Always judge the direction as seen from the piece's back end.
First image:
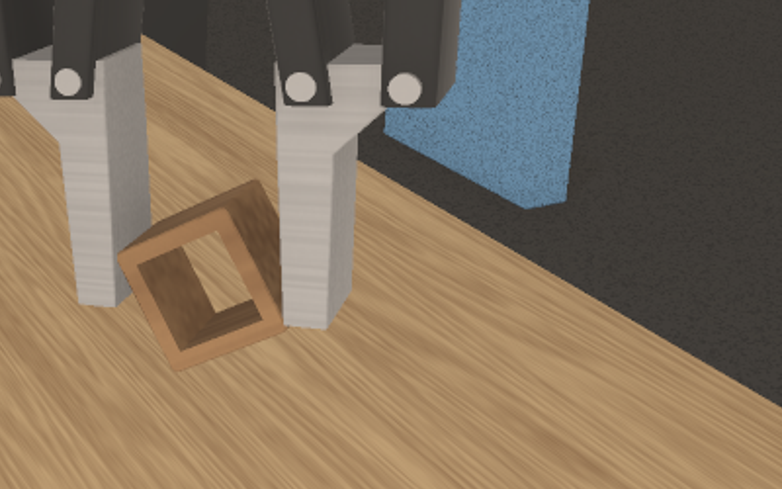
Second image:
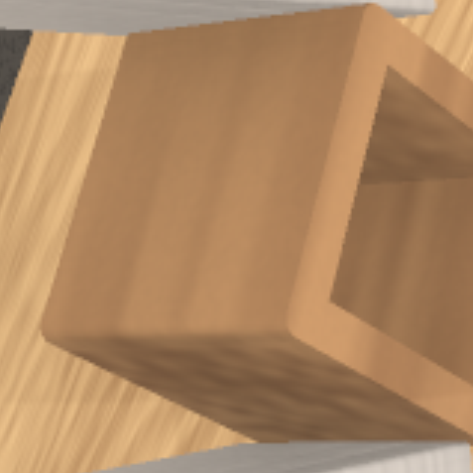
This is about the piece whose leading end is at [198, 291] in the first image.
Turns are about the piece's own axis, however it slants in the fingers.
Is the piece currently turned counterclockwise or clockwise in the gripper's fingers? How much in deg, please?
26.3 deg clockwise
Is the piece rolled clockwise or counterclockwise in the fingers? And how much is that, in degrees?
26.3 deg clockwise
